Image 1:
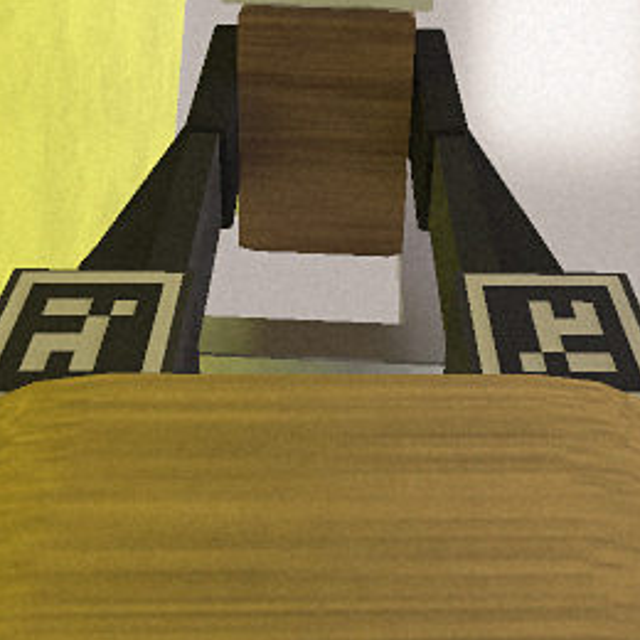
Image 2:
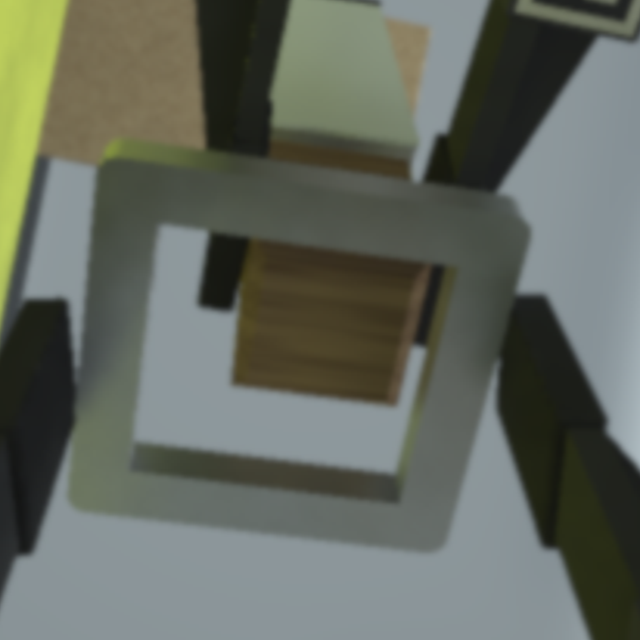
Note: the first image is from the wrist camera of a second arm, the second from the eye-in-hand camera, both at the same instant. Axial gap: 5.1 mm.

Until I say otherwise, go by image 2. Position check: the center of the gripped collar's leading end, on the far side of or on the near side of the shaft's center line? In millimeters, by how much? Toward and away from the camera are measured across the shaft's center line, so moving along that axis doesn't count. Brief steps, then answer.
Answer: Image 2: leading end at (286, 346), shaft at (329, 332)
Image 1: leading end at (289, 244), shaft at (325, 217)
Let g be the gap along the axis, d the offset away from image 2's camera, and s the offset to the right in image 2
s ≈ -5.4 mm
In image 2 it looks 1.5 mm out along the axis: 0.51 g + 0.86 d + 0.03 s = 1.5
In image 1 it looks 4.2 mm out along the axis: 0.84 g - 0.52 d + 0.12 s = 4.2
Solving: g = 5.1 mm, d = -1.1 mm
Final answer: Near side, 1.1 mm
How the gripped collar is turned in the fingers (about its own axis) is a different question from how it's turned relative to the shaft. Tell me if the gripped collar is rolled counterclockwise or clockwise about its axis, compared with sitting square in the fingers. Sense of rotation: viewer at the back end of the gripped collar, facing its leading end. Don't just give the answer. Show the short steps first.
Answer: Across its leading end, its midline runs from (89, 319) to (478, 372)
Square in the fingers, that would run from (89, 347) to (483, 345)
So it's rolled about 9° clockwise
Final answer: Clockwise
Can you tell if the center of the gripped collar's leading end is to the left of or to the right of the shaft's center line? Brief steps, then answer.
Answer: Leading end at (286, 346), shaft at (329, 332)
Gap along the axis ≈ 5.1 mm
Pushed straight on, it lands at (287, 325)
Its miss has a component of 41.7 px left
Scale that way ≈ 7.71 px/mm
Offset = 41.7 / 7.71 = 5.4 mm
Final answer: Left
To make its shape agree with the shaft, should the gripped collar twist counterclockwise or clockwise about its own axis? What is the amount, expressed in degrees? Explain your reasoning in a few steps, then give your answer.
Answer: Across its leading end, its midline runs from (89, 319) to (478, 372)
Matched to the shaft, that would run from (89, 319) to (478, 372)
So it's rolled about 0°
Final answer: 0 degrees
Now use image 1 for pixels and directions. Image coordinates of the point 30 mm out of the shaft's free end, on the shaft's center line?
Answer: (320, 376)
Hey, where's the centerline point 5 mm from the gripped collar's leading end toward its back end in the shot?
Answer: (288, 271)
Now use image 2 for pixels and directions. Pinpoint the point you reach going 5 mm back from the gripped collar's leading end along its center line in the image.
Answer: (286, 368)
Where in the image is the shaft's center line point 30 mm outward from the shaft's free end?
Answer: (336, 479)
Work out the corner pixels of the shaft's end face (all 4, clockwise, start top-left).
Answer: (267, 257), (415, 278), (386, 402), (246, 383)
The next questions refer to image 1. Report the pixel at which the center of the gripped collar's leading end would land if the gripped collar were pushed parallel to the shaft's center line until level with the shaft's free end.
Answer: (289, 215)
